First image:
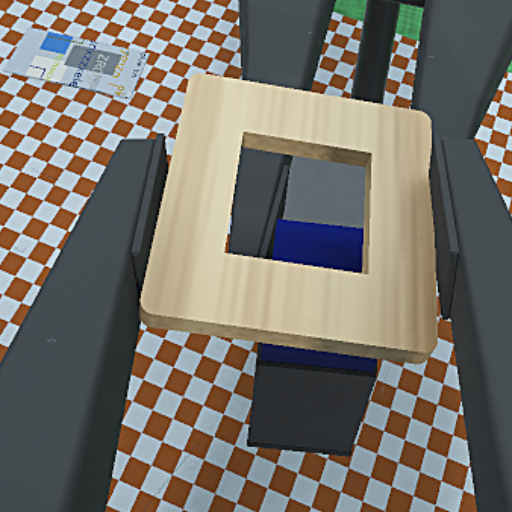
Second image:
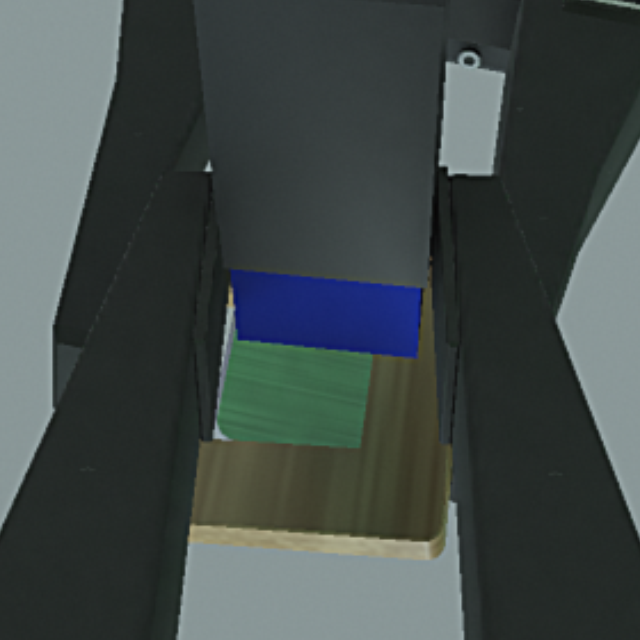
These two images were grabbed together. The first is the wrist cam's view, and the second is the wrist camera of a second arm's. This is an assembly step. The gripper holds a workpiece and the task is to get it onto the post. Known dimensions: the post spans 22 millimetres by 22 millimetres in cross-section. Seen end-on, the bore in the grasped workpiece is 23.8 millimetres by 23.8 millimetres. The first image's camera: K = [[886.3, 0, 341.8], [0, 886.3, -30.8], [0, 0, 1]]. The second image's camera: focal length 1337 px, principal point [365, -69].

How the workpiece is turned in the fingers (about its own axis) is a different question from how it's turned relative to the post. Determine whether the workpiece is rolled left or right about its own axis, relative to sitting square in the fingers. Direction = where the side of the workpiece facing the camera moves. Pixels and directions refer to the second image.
Right
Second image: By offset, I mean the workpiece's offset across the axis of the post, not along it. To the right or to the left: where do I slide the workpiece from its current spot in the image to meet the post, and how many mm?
To the right, 7.4 mm
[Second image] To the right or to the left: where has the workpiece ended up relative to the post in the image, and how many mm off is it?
To the left, 7.4 mm
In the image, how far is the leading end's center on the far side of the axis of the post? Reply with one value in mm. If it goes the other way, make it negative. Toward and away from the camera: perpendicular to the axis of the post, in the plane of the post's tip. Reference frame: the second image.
0.5
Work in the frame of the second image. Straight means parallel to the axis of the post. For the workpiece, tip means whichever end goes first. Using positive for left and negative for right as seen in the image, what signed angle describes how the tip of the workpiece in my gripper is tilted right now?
5.8°
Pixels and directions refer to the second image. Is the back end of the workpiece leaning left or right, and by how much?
Right, 5.8°
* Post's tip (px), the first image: [328, 276]
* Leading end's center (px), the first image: [297, 214]
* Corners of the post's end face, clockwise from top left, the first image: [277, 218], [386, 230], [383, 339], [263, 327]
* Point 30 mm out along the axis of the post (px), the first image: [345, 192]
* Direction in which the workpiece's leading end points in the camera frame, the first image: [-0.21, 0.70, 0.68]
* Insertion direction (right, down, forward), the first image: [-0.11, 0.71, 0.69]
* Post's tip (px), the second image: [338, 273]
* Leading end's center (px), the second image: [285, 362]
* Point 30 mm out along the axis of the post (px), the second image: [340, 402]
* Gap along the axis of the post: 20.1 mm
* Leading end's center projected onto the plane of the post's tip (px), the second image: [280, 273]
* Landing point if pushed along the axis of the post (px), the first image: [290, 268]
